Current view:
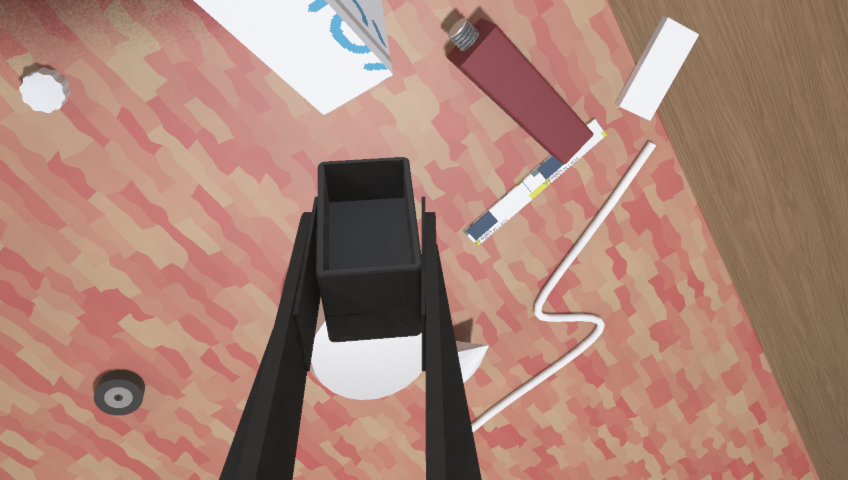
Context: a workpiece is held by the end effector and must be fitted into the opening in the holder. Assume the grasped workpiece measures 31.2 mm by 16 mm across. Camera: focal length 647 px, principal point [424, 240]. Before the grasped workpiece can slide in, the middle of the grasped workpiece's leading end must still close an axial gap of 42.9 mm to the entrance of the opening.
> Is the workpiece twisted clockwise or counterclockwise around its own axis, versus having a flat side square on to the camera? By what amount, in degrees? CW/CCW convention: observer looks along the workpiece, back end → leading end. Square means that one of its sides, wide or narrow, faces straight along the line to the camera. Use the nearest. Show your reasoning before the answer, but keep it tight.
Across its leading end, its midline runs from [325, 60] to [383, 24]
Square to the camera, that would run from [328, 68] to [379, 17]
So it's rolled about 23° clockwise
Answer: clockwise, 23°

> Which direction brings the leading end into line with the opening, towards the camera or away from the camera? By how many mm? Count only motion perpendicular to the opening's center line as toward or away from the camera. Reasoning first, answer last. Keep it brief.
Leading end at [354, 43], opening at [366, 210]
Gap along the axis ≈ 42.9 mm
Pushed straight in, it lands at [366, 196]
Its miss has a component of 13.6 px away from the camera
Scale that way ≈ 2.84 px/mm
Offset = 13.6 / 2.84 = 4.8 mm
Answer: towards, 4.8 mm

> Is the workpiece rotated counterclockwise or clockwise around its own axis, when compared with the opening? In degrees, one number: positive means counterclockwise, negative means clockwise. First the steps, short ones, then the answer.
Across its leading end, its midline runs from [325, 60] to [383, 24]
Matched to the opening, that would run from [325, 61] to [383, 24]
So it's rolled about 0°
Answer: 0

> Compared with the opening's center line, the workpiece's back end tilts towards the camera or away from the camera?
towards
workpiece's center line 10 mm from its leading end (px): [322, 9]
